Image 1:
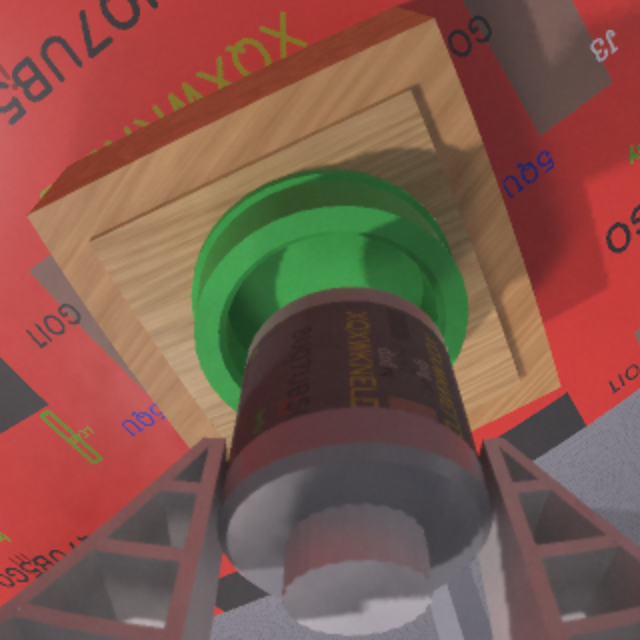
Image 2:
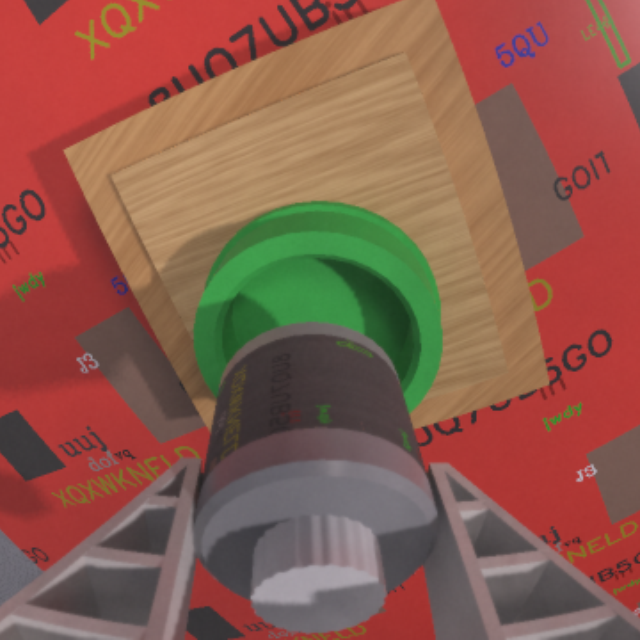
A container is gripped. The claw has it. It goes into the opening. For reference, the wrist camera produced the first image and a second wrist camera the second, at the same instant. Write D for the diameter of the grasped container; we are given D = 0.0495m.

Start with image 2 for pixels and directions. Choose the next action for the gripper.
Tilt the container's back end 7° left, pivoting on its leading end. Then push it straight in.
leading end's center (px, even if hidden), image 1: (347, 369)
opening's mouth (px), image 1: (334, 335)
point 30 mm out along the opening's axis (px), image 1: (351, 404)
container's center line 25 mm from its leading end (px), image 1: (351, 438)
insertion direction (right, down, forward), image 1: [-0.07, -0.30, 0.95]
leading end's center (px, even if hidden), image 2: (309, 396)
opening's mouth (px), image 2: (316, 351)
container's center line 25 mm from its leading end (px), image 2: (312, 456)
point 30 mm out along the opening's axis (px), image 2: (308, 410)
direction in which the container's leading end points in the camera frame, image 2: [0.05, -0.30, 0.95]
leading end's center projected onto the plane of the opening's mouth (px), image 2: (314, 358)
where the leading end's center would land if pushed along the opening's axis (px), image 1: (336, 326)

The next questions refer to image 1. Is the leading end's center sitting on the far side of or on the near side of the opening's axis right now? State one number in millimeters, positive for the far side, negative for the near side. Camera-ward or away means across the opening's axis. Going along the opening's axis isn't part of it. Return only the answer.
-2.6

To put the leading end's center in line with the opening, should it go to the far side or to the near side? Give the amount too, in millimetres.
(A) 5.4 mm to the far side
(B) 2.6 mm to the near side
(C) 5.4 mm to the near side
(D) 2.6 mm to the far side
D
